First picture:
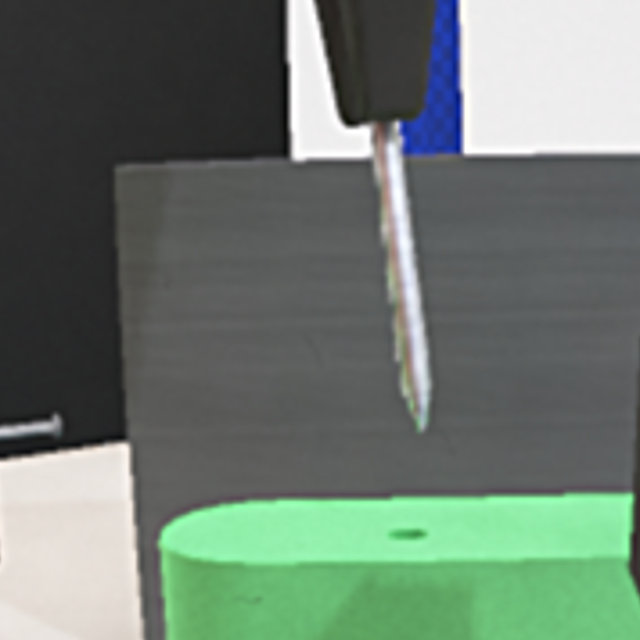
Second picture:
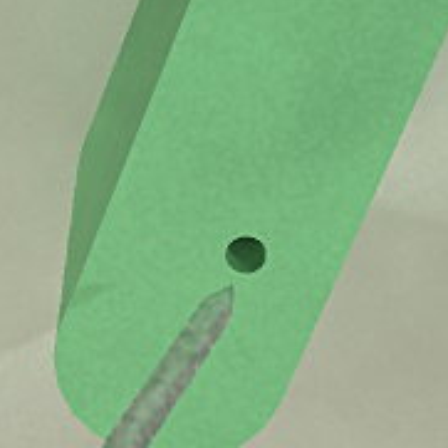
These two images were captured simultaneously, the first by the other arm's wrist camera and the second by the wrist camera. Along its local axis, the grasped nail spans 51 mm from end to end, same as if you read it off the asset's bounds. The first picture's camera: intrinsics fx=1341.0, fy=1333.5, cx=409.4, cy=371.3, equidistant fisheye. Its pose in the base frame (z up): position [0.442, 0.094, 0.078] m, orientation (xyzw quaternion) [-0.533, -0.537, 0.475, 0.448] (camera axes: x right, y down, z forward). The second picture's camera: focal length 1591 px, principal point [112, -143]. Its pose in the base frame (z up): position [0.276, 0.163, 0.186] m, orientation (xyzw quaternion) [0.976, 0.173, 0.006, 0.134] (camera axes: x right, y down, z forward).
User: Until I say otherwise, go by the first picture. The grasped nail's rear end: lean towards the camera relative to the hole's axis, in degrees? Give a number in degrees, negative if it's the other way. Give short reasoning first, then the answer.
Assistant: If it were straight, the grasped nail would be seen about 79° from end-on
It's seen about 99° from end-on
Its rear end leans 99 - 79 = 20° farther from the camera, so its tip points closer to the camera
So: -20

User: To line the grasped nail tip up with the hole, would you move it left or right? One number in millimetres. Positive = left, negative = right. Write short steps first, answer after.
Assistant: Tip at [422, 430], hole at [407, 534]
Gap along the axis ≈ 10.3 mm
Pushed straight in, it lands at [424, 527]
Its miss has a component of 16.9 px right
Scale that way ≈ 9.8 px/mm
Offset = 16.9 / 9.8 = 1.7 mm
So: +1.7

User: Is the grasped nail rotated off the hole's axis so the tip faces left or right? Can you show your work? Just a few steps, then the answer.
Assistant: Tip at [422, 430]
30 mm back along its center line: [387, 155]
If it were straight, that would be at [414, 134]
The difference has a component of 28.6 px left
At about 9.72 px/mm, that's 28.6 / 9.72 = 2.9 mm
Its rear end leans asin(2.9 / 30) = 6° that way, so its tip points right
So: Right

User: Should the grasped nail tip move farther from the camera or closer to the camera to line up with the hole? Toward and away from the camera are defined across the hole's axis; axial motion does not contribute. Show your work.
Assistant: The first picture: tip at [422, 430], hole at [407, 534]
The second picture: tip at [232, 286], hole at [245, 255]
Let g be the gap along the axis, d the offset away from the first picture's camera, and s the offset to the right in the first picture
s ≈ 1.7 mm
In the first picture it looks 10.6 mm out along the axis: 0.96 g + 0.27 d = 10.6
In the second picture it looks -1.6 mm across the axis (right is positive): -0.91 d + 0.41 s = -1.6
Solving: g = 10.3 mm, d = 2.5 mm
So: Closer
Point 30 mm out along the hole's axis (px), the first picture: [399, 238]
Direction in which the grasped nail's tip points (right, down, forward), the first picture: [0.12, 0.97, -0.20]
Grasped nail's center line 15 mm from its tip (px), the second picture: [176, 369]
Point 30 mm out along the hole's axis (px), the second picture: [262, 438]
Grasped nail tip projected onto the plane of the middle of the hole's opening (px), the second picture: [228, 233]
